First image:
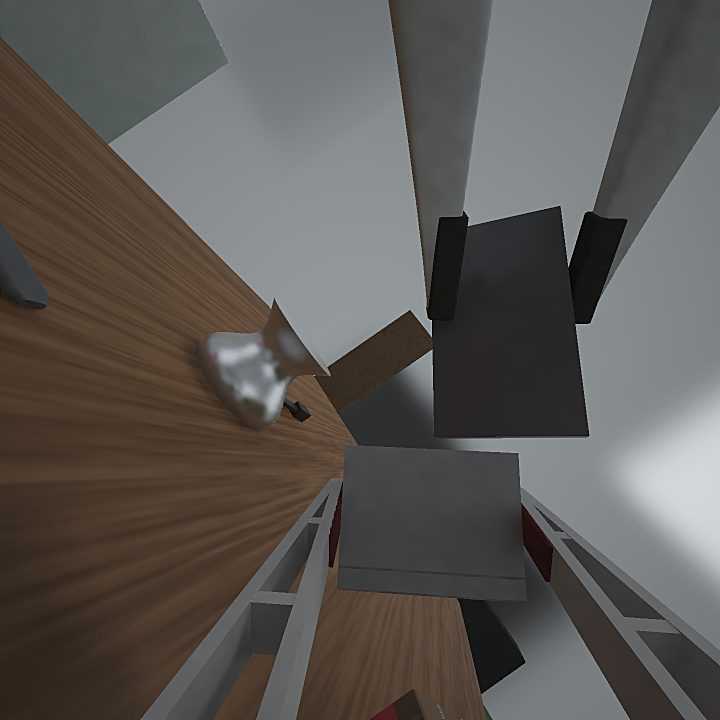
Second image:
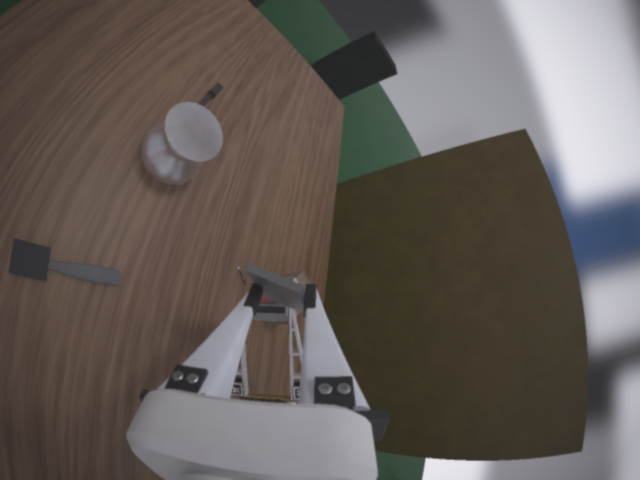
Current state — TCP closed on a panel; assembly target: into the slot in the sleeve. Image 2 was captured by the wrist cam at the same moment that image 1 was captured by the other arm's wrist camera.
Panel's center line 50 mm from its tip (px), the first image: [495, 281]
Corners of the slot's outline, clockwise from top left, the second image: [241, 305], [284, 306], [284, 313], [240, 311]
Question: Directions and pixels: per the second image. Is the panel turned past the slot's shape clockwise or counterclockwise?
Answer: clockwise
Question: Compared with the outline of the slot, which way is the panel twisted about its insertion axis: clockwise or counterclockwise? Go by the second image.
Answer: It's twisted clockwise.
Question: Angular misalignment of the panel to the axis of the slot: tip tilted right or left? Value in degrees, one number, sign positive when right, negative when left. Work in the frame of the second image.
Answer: 1
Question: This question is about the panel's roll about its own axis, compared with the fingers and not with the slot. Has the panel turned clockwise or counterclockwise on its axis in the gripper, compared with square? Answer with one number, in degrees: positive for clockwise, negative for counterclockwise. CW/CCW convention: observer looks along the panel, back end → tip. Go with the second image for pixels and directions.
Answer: 22
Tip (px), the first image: [506, 437]
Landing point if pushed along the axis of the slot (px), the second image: [287, 304]
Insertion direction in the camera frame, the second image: [0.00, 0.45, 0.89]
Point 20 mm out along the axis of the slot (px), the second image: [257, 304]
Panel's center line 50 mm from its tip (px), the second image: [277, 286]
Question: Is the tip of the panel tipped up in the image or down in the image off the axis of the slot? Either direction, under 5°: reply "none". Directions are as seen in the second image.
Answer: none
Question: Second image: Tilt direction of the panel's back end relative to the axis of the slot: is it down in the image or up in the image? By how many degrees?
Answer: Up, 1°
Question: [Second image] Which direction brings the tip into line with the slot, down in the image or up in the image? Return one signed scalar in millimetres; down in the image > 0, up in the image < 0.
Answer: 5.5
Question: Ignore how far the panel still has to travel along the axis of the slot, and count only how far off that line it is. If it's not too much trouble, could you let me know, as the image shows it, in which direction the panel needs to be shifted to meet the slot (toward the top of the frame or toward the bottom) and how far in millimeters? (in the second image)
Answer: Toward the bottom of the frame, 5.5 mm
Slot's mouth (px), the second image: [262, 309]
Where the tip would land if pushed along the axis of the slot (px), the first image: [507, 454]
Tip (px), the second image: [286, 303]
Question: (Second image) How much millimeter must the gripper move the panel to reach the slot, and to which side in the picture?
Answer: 23.3 mm to the left
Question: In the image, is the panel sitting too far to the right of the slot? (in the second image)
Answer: Yes
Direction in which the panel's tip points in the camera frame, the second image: [0.02, 0.46, 0.89]
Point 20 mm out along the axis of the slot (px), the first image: [428, 379]
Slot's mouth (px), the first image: [428, 449]
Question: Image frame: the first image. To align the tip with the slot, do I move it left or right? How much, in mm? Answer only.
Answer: Left, 21.5 mm
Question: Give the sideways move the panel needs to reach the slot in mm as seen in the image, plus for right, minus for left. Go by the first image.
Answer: -21.5 mm
